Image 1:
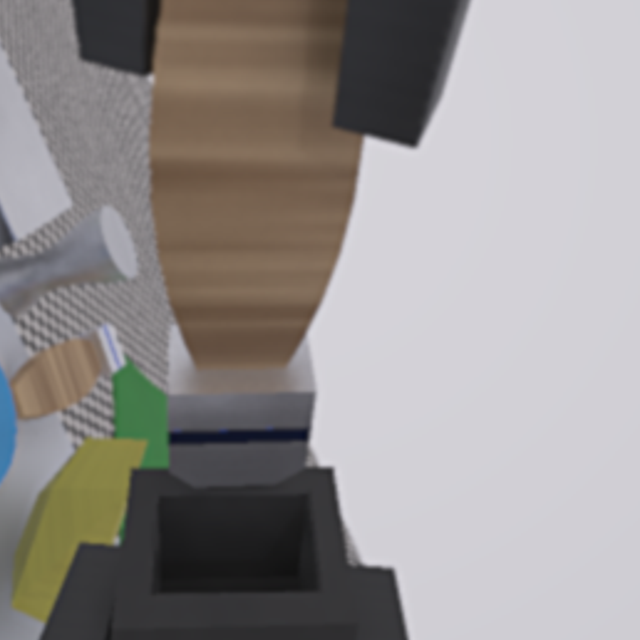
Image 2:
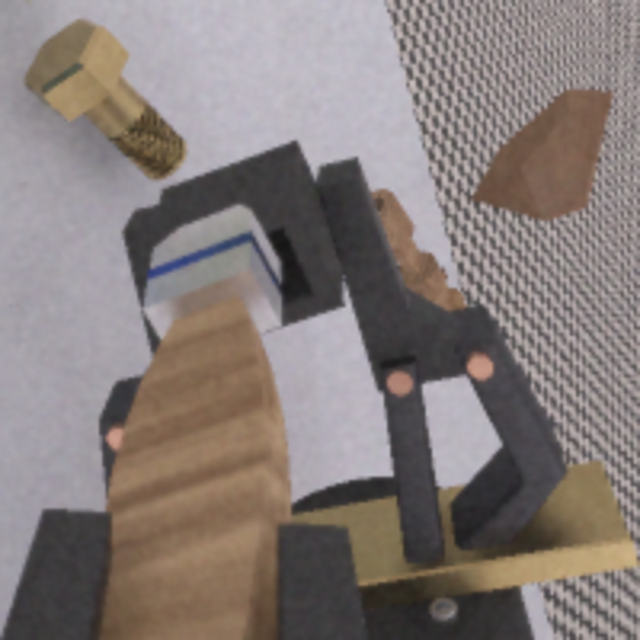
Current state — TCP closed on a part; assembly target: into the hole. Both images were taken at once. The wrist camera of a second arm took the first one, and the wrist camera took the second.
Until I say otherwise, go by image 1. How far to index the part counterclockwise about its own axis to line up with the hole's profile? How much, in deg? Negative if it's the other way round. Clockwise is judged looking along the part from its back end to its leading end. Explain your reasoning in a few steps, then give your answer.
Across its leading end, its midline runs from (194, 464) to (273, 462)
Matched to the hole, that would run from (194, 463) to (273, 463)
So it's rolled about 2° counterclockwise
Answer: -2
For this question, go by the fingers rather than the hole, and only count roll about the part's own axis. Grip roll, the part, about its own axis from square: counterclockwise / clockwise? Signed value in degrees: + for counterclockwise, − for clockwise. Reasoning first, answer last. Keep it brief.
Across its leading end, its midline runs from (194, 464) to (273, 462)
Square in the fingers, that would run from (198, 448) to (270, 478)
So it's rolled about 27° counterclockwise
Answer: 27
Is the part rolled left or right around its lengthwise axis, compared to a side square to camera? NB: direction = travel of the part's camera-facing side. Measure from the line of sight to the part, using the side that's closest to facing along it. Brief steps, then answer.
Across its leading end, its midline runs from (194, 464) to (273, 462)
Square to the camera, that would run from (194, 460) to (273, 465)
So it's rolled about 6° right
Answer: Right
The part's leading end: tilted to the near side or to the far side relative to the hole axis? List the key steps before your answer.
If it were straight, the part would be seen about 40° from end-on
It's seen about 34° from end-on
Its back end leans 40 - 34 = 6° to the near side, so its leading end points to the far side
Answer: Far side
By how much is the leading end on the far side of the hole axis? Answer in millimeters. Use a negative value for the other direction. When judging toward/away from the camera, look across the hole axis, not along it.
10.8
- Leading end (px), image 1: (233, 463)
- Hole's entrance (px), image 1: (234, 538)
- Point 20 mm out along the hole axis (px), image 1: (240, 429)
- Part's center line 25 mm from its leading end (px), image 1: (241, 340)
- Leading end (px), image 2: (218, 231)
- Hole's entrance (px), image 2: (244, 280)
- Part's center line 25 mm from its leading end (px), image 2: (211, 331)
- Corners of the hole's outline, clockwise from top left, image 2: (175, 266), (282, 228), (313, 294), (206, 330)
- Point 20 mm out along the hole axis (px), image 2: (236, 352)
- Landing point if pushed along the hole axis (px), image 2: (219, 228)
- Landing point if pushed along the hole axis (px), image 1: (233, 468)
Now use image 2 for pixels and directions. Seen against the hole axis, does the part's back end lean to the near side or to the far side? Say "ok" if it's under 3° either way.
Far side
